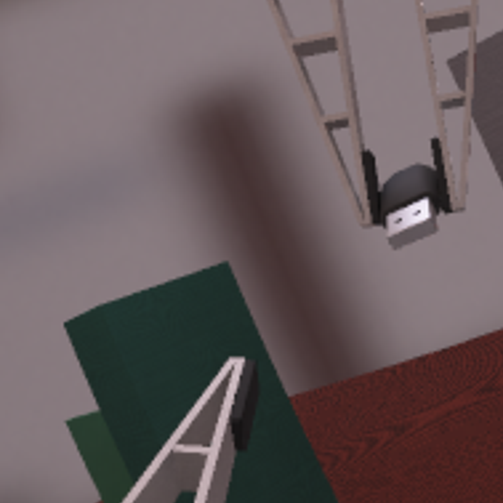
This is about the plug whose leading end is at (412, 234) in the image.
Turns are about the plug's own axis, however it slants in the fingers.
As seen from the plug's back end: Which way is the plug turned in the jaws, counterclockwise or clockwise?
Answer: Clockwise
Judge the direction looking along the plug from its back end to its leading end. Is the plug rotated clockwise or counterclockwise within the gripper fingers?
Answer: Clockwise
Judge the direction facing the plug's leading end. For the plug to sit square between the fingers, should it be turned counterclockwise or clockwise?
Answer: Clockwise
